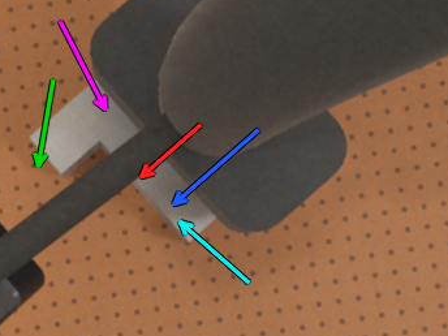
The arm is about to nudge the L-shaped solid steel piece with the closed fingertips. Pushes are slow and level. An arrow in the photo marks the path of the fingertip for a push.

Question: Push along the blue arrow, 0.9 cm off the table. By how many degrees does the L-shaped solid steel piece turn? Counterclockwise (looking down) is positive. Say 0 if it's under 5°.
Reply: -26
